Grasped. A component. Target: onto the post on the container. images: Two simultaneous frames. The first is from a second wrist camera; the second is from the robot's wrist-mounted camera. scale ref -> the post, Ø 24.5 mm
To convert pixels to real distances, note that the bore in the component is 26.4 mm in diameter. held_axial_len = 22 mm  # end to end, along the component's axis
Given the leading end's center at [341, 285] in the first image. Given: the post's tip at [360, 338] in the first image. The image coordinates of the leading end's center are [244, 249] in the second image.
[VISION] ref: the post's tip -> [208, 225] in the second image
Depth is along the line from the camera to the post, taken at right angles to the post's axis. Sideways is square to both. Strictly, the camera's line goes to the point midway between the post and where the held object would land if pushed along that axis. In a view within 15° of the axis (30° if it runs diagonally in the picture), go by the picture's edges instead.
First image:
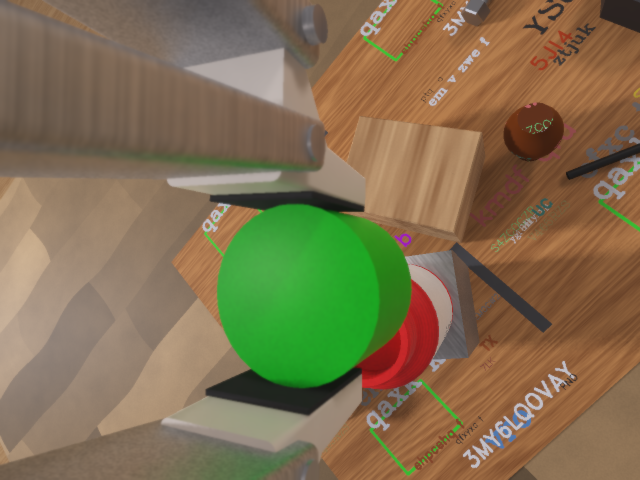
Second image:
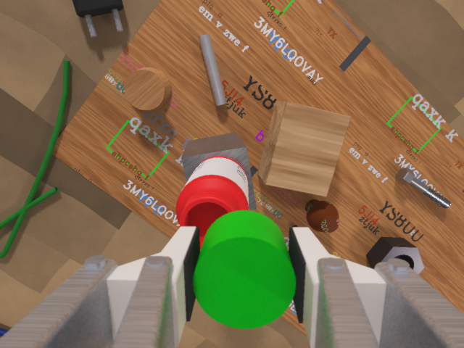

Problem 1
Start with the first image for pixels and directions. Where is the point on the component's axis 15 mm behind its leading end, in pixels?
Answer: [310, 291]

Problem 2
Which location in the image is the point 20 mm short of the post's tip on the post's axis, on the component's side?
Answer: [332, 357]

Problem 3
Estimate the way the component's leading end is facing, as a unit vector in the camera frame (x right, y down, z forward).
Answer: [0.41, 0.02, 0.91]

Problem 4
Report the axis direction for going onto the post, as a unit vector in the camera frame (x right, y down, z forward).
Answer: [0.38, 0.02, 0.93]

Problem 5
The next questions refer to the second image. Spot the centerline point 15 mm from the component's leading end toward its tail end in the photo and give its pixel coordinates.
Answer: [244, 271]

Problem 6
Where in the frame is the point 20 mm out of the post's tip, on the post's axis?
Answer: [202, 248]

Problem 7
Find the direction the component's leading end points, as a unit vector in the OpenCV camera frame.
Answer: [0.03, -0.23, 0.97]

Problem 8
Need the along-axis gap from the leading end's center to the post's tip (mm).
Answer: 18.2

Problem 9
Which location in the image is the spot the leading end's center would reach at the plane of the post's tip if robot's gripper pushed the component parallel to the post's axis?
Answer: [244, 227]

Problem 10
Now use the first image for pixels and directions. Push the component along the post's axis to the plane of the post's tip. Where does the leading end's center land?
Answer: [365, 279]

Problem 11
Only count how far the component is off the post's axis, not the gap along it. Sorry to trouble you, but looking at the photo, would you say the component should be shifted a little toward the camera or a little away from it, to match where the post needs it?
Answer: away

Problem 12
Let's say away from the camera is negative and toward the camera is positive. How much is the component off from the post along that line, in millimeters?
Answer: +7.6 mm

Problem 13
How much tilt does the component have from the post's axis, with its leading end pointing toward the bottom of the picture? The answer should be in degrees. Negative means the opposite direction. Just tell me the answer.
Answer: 1.1

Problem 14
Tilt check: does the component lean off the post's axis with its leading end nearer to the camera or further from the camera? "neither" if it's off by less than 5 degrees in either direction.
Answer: neither

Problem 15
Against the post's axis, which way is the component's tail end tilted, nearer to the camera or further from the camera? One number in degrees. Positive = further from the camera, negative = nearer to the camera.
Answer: 1.8
